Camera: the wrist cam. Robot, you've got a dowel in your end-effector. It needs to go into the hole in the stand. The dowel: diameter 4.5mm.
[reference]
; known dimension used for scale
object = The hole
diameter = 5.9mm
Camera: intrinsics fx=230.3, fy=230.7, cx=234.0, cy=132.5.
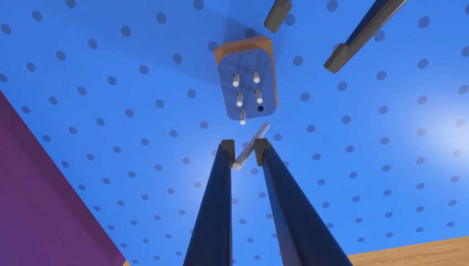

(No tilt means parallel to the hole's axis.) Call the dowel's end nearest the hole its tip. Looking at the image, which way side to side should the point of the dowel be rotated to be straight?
Left
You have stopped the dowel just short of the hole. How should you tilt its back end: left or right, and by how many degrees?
Right, 20°
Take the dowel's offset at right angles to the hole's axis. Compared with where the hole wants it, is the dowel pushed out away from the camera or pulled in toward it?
Pulled in
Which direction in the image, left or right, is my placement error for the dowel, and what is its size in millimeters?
Right, 2.4 mm
